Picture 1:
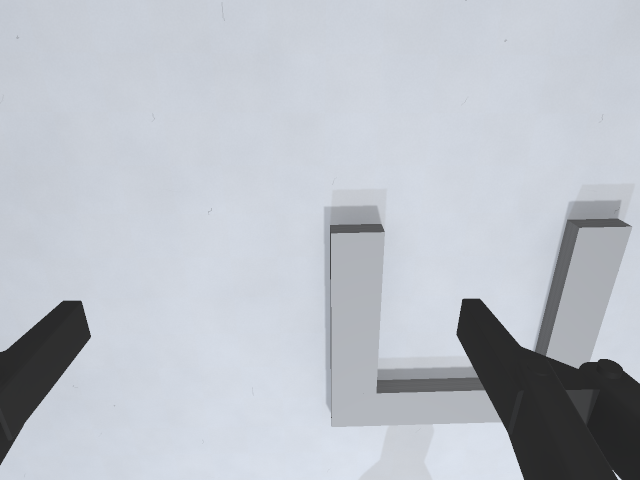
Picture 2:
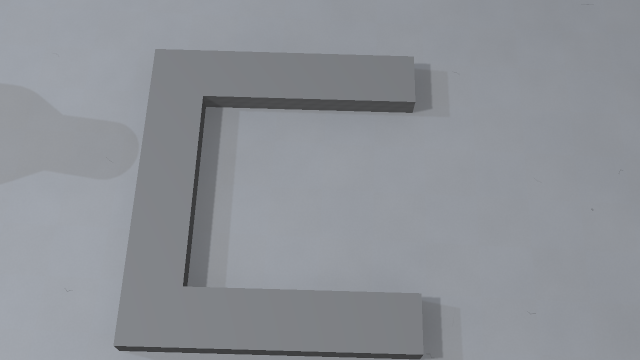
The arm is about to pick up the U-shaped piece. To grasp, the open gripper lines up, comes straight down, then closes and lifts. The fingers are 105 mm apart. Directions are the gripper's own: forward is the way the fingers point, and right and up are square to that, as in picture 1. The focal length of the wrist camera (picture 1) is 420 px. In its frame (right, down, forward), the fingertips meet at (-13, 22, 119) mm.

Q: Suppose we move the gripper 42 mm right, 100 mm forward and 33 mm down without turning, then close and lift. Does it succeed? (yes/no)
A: yes

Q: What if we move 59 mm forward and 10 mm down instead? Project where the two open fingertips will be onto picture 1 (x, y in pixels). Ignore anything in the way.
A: (160, 256) and (410, 256)

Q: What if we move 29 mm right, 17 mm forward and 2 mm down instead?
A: (204, 291) and (529, 290)

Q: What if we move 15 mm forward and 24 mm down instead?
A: (124, 351) and (434, 349)
